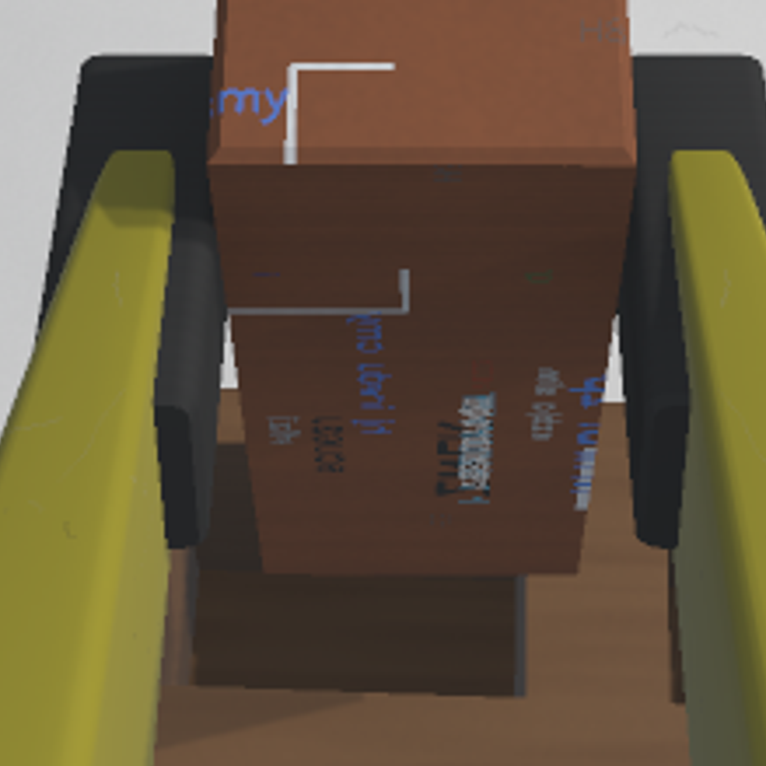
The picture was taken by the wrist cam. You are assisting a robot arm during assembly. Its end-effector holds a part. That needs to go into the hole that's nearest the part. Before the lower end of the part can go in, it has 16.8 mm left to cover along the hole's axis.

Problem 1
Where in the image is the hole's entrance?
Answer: [342, 565]
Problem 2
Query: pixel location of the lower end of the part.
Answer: [421, 491]
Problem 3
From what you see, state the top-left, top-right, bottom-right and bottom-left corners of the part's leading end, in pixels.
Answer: [279, 416], [562, 416], [567, 568], [274, 568]
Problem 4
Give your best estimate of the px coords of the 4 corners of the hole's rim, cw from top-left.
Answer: [170, 440], [528, 452], [525, 698], [146, 684]
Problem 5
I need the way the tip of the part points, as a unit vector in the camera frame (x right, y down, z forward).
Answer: [0.00, 0.59, 0.81]
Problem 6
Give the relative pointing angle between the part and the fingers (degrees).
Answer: 72
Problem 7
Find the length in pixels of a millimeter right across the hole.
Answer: 12.0
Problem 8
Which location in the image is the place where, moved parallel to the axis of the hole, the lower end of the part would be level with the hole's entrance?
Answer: [420, 562]
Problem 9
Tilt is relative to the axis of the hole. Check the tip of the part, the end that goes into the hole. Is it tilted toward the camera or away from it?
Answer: Toward the camera
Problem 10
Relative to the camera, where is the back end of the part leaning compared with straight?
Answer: Away from the camera
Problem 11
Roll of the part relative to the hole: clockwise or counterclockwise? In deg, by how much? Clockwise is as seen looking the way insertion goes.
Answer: 2° counterclockwise
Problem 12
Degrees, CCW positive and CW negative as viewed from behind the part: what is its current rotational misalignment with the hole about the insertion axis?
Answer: 2°
